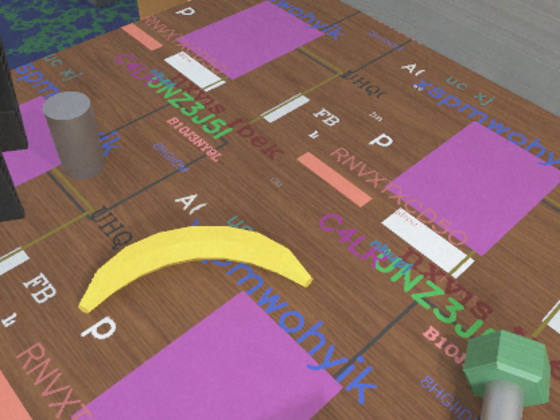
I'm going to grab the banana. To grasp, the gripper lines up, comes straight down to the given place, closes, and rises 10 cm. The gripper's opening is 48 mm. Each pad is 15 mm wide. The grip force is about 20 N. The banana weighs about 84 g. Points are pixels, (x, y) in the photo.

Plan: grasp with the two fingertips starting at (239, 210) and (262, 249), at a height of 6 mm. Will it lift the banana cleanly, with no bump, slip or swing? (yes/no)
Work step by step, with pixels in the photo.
Way in: a finger hits the banana at (255, 238).
Answer: no
